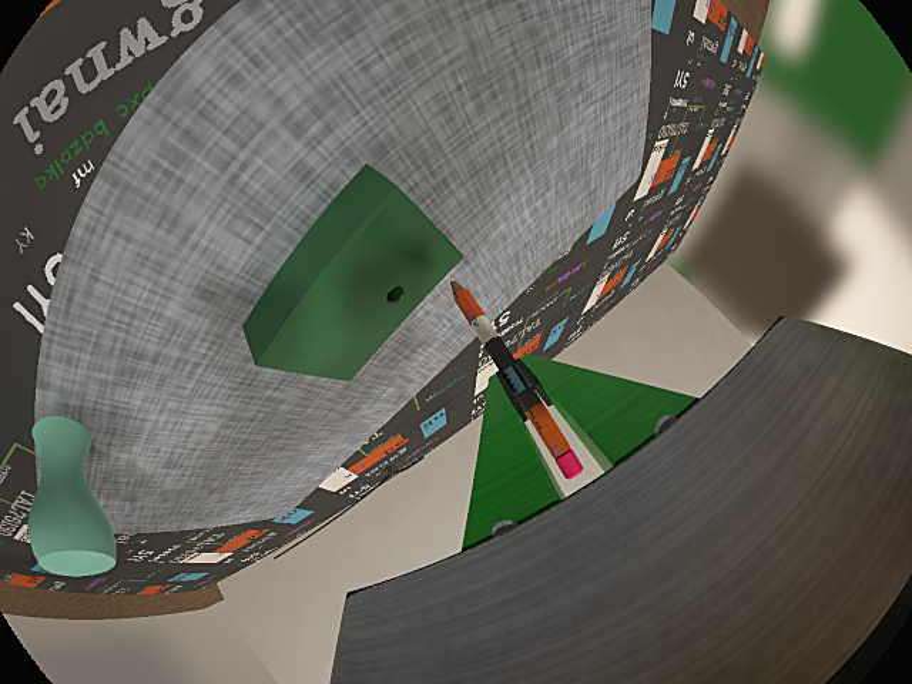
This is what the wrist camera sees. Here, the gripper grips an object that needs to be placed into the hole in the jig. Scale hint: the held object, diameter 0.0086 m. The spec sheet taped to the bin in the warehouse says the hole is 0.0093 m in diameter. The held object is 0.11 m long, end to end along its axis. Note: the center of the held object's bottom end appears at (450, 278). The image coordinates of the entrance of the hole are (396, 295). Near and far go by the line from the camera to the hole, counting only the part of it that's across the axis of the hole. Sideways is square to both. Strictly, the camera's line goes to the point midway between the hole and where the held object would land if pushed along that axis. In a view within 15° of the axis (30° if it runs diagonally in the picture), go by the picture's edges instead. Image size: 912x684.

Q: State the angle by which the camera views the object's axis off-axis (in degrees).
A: 56.6

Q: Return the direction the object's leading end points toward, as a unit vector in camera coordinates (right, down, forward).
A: [-0.47, -0.79, 0.40]

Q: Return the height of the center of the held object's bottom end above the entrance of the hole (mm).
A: 4

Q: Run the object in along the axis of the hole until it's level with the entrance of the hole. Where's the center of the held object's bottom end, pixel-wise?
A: (445, 274)

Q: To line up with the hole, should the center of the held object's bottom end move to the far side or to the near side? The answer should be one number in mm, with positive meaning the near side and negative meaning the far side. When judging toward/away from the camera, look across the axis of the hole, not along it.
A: 16

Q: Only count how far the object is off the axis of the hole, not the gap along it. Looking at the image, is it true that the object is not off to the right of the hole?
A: No

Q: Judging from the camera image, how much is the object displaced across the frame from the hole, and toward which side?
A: 25 mm toward the right

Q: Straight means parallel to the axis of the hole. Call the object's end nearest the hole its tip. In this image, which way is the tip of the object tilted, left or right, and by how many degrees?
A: Right, 10.0 degrees

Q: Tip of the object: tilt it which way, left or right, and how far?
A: 10.0° to the left

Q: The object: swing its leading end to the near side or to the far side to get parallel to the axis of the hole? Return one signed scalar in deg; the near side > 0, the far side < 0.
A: -0.1
